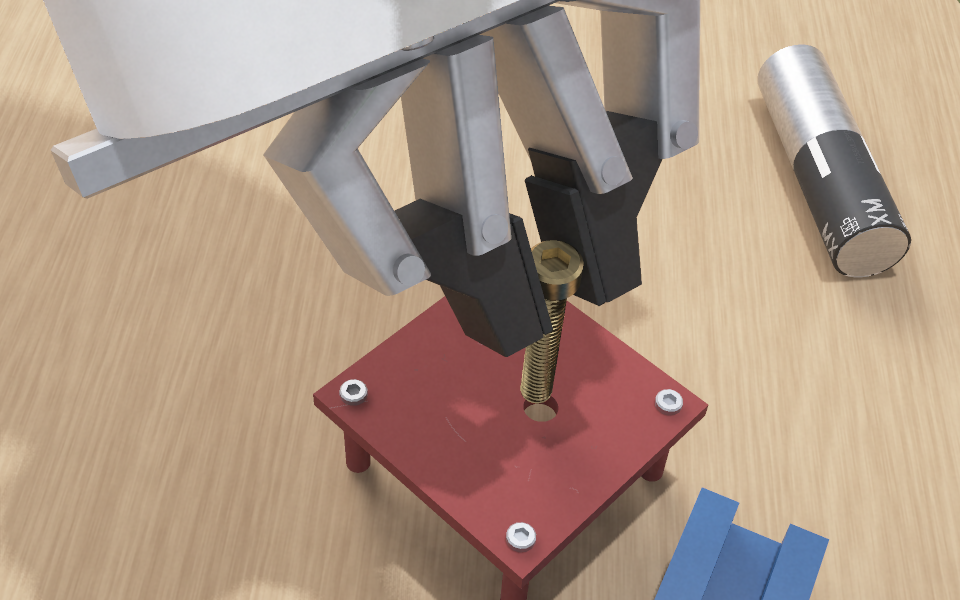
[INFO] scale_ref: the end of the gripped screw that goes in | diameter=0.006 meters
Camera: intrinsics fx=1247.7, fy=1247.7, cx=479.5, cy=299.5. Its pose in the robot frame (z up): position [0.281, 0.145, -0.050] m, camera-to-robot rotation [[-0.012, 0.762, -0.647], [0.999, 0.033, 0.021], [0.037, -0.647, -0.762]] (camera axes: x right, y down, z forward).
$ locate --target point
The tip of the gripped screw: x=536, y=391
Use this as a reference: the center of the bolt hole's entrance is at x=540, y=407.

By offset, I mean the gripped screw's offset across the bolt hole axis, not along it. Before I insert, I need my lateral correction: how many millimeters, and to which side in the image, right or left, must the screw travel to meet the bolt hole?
1.3 mm, right

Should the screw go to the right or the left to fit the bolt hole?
It should go to the right.

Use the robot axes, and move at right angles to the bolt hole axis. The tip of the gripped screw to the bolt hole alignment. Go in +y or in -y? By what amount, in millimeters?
1.4 mm +y

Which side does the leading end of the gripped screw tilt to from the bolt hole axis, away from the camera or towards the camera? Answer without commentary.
away

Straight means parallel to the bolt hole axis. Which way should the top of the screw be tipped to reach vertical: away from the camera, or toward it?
away

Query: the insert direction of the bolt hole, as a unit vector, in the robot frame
[0.00, 0.00, -1.00]

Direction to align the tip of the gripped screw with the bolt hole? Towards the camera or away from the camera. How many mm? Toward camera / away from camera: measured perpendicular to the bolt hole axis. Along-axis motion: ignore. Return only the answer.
1.3 mm away

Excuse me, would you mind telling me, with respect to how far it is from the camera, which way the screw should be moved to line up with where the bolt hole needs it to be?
Farther from the camera

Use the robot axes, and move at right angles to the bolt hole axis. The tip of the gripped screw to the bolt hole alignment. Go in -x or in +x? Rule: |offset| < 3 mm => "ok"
ok

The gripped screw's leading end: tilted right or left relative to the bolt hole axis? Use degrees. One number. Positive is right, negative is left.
-1

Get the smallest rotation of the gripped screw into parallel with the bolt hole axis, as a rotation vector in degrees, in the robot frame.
[0, -3, 0]

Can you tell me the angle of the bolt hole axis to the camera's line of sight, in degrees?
36

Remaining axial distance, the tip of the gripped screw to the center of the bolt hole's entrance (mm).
6.6 mm

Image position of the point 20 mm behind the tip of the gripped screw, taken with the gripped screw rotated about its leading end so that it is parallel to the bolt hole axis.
x=544, y=323

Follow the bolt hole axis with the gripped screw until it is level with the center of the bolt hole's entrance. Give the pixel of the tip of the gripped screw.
x=533, y=412

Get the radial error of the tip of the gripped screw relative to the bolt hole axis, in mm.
1.8
